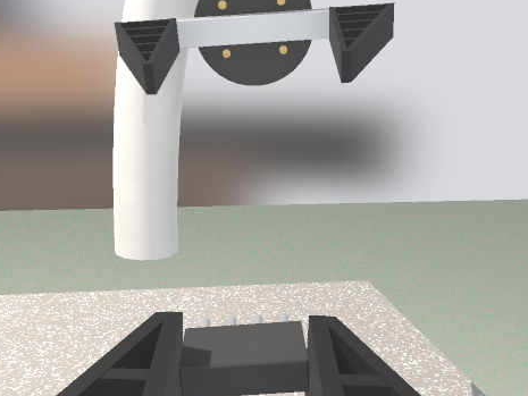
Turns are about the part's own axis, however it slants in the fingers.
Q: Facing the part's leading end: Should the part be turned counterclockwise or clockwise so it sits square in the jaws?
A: counterclockwise
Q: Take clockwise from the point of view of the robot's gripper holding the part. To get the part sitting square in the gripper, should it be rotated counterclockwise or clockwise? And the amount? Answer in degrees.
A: clockwise, 6°
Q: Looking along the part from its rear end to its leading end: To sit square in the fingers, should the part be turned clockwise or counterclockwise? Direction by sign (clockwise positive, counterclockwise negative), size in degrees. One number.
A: 6
